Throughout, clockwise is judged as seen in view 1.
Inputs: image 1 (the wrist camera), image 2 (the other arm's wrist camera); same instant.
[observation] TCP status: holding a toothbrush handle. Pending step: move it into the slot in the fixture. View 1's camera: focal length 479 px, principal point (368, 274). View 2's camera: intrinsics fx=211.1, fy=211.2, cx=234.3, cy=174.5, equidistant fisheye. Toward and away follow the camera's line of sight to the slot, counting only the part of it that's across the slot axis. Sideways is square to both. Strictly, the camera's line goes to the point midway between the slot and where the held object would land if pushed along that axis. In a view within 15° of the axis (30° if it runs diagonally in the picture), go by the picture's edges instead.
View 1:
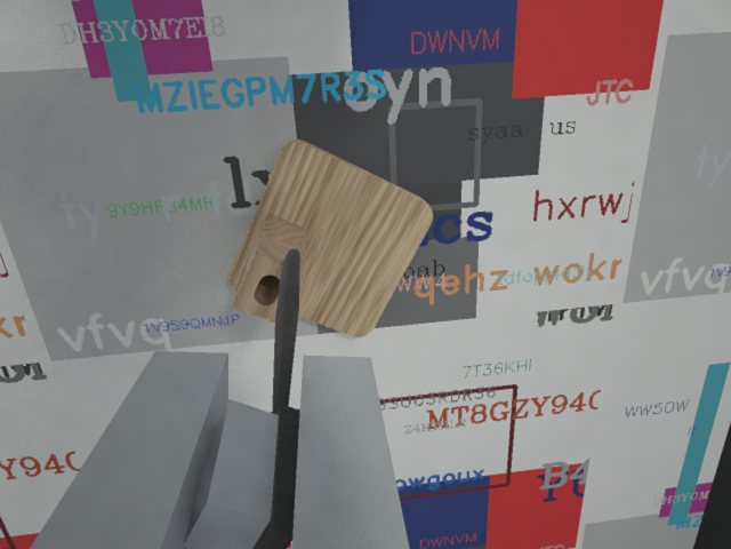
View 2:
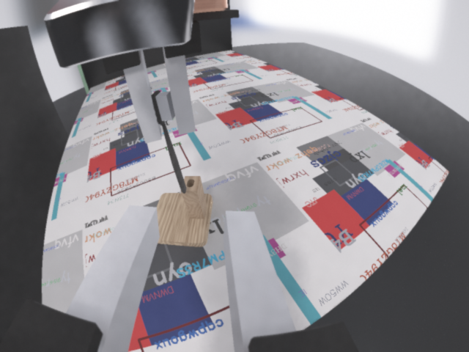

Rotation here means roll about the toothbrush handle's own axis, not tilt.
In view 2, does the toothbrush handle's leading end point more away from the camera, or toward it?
Away
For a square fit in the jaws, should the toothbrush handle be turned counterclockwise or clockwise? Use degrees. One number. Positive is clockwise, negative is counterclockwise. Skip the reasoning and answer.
-23.3
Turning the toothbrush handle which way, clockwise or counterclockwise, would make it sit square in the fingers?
Counterclockwise
